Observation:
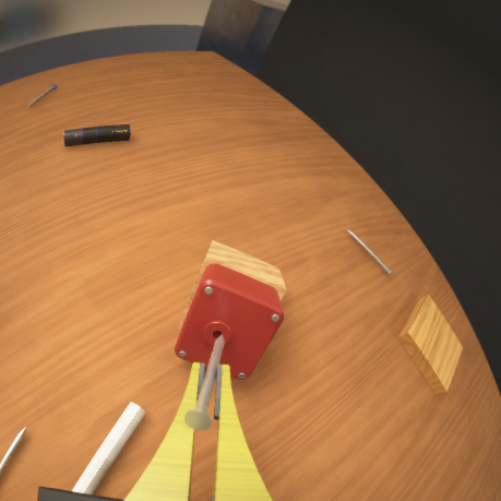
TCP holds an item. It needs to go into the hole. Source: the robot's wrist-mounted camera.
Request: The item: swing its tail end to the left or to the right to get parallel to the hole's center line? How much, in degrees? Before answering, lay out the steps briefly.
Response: Tip at [222, 334]
50 mm back along its center line: [204, 397]
If it were straight, that would be at [214, 398]
The difference has a component of 10.2 px to the left
At about 2.52 px/mm, that's 10.2 / 2.52 = 4.0 mm
Its tail end leans asin(4.0 / 50) = 5° that way, so its tip points to the right
So: 5° right
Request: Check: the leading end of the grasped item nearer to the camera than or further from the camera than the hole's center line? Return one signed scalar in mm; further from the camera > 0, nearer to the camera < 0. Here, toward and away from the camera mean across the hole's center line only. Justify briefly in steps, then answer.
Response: Tip at [222, 334], hole at [217, 334]
Gap along the axis ≈ 5.8 mm
Pushed straight in, it lands at [222, 329]
Its miss has a component of 5.6 px nearer to the camera
Scale that way ≈ 1.59 px/mm
Offset = 5.6 / 1.59 = 3.5 mm
So: -3.5
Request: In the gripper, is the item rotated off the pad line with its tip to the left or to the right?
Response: right
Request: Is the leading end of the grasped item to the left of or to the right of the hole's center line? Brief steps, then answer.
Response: Tip at [222, 334], hole at [217, 334]
Gap along the axis ≈ 5.8 mm
Pushed straight in, it lands at [222, 329]
Its miss has a component of 4.6 px to the right
Scale that way ≈ 1.84 px/mm
Offset = 4.6 / 1.84 = 2.5 mm
So: right
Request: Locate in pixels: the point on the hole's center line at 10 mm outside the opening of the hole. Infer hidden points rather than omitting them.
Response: [215, 344]
